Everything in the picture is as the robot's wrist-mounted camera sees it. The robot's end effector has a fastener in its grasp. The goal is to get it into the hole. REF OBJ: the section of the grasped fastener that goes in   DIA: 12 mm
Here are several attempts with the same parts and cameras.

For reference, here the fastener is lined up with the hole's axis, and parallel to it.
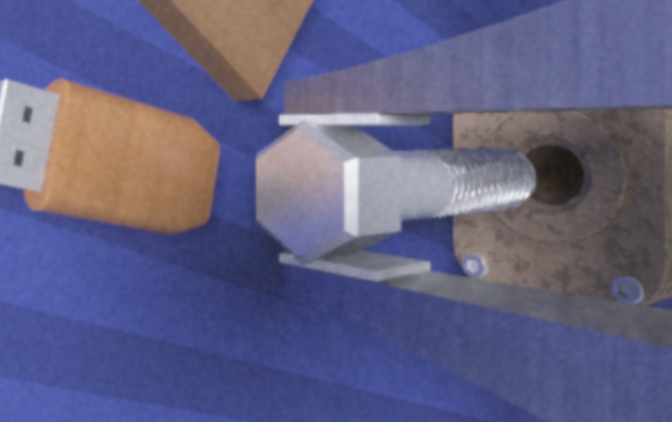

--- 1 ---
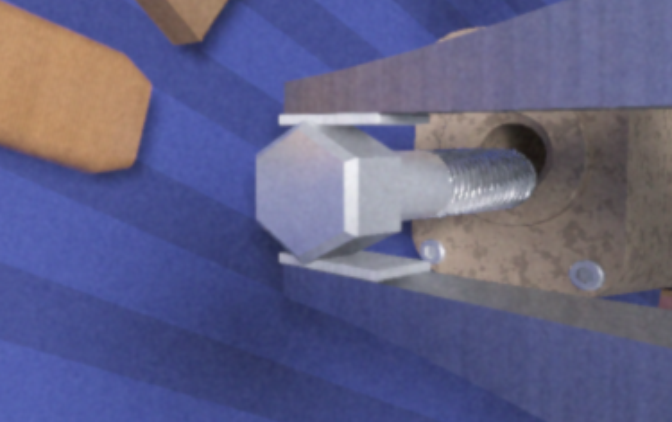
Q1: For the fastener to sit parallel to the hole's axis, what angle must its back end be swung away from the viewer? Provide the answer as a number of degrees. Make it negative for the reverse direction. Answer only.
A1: 0
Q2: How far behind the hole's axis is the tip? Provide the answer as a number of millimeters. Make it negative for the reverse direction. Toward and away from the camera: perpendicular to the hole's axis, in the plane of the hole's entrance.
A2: -0.9
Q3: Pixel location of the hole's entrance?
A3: [506, 154]
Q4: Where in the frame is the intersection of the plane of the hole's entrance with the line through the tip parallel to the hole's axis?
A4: [509, 178]
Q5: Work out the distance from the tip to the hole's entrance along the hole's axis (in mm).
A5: 1.7

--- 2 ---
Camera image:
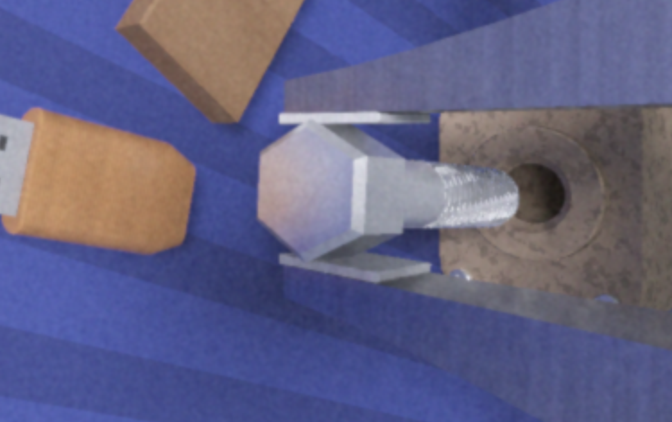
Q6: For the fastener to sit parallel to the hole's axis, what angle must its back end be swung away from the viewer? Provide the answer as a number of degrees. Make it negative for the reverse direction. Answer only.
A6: 6
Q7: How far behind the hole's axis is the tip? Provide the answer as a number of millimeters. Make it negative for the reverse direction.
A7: -0.1
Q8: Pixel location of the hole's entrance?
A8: [527, 193]
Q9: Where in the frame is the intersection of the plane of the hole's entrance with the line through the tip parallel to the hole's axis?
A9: [527, 193]
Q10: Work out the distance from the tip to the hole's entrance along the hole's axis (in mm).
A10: 15.0

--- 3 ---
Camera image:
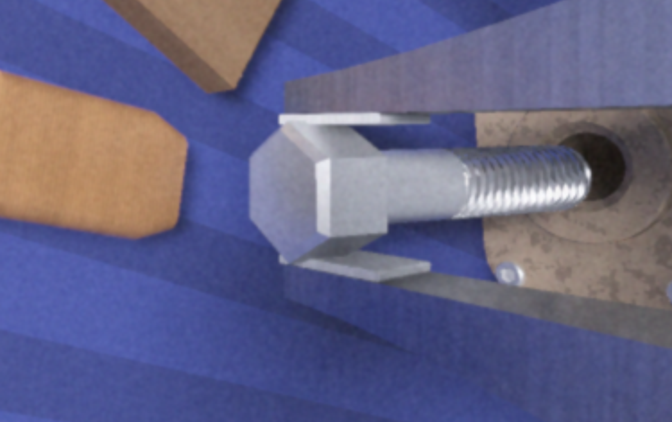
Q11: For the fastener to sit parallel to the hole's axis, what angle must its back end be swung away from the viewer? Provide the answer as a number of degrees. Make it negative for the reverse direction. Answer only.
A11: -8
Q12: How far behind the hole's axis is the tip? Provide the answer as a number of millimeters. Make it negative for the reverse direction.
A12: 0.7
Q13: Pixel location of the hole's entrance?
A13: [580, 167]
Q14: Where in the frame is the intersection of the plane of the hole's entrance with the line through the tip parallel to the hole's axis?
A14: [577, 175]
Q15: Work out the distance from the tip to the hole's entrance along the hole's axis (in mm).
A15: 5.9

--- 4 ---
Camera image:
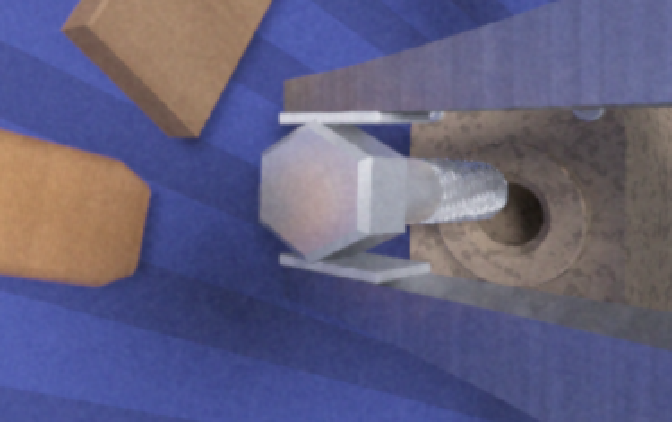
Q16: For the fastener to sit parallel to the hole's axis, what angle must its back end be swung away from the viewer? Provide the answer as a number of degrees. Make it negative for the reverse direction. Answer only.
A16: 5
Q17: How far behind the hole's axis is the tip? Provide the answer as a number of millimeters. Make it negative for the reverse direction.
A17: 3.8
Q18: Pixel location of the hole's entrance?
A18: [503, 214]
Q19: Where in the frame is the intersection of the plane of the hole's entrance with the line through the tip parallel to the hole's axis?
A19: [479, 190]
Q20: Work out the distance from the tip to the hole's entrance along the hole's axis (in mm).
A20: 0.7
